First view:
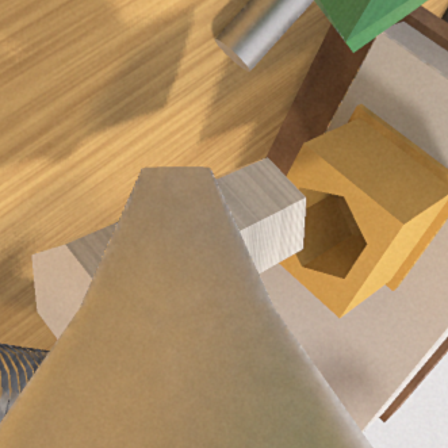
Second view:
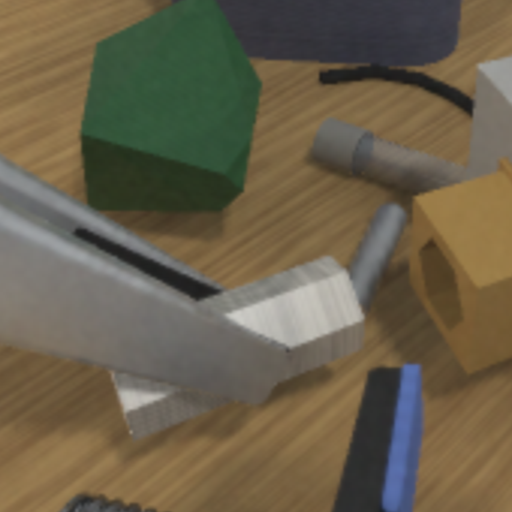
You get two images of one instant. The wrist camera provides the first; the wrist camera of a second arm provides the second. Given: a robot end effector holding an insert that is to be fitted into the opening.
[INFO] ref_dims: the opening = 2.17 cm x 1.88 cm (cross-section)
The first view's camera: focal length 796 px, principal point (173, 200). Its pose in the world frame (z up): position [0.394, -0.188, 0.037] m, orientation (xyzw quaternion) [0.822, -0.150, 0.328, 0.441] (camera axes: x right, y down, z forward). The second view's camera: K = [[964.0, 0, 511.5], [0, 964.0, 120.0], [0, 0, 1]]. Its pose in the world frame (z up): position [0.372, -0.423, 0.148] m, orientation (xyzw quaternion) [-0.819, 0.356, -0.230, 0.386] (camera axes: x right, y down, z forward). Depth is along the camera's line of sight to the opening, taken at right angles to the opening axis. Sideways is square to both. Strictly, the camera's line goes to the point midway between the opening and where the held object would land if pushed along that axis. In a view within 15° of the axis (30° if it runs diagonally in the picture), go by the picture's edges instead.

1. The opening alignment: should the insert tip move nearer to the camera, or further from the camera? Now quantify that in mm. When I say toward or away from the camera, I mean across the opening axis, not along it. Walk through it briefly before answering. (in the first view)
The first view: tip at (265, 208), opening at (322, 233)
The second view: tip at (346, 301), opening at (440, 284)
Let g be the gap along the axis, d the offset away from the first view's camera, and s the offset downward in the first view
s ≈ -9.9 mm
In the first view it looks 6.7 mm out along the axis: 0.64 g + 0.76 d + 0.03 s = 6.7
In the second view it looks 20.4 mm out along the axis: 0.94 g - 0.09 d - 0.33 s = 20.4
Solving: g = 17.7 mm, d = -5.7 mm
So: further, 5.7 mm
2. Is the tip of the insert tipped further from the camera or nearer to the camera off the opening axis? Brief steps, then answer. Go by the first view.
Tip at (265, 208)
30 mm back along its center line: (153, 264)
If it were straight, that would be at (158, 265)
The difference has a component of 3.7 px further from the camera
At about 3.69 px/mm, that's 3.7 / 3.69 = 1.0 mm
Its tail end leans asin(1.0 / 30) = 2° that way, so its tip points nearer to the camera
So: nearer
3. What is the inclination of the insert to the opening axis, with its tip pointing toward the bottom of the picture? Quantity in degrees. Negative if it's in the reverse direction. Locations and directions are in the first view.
1
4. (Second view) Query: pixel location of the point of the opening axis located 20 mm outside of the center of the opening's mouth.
(352, 314)
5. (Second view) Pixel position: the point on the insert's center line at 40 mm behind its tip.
(157, 372)
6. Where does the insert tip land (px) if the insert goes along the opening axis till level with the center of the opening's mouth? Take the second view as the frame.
(420, 277)
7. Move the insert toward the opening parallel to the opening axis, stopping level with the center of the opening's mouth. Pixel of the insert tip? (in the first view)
(316, 181)
